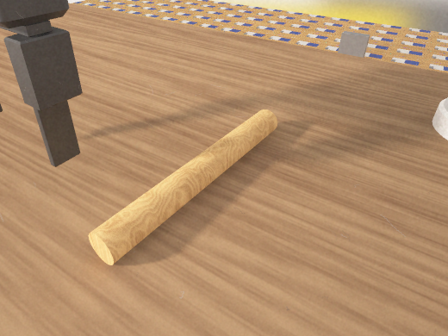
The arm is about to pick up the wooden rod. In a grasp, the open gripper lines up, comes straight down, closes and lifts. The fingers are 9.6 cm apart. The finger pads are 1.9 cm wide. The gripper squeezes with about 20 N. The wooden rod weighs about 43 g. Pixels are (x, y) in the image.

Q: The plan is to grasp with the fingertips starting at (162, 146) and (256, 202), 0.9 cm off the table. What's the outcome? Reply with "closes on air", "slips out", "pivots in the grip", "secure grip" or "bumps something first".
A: secure grip
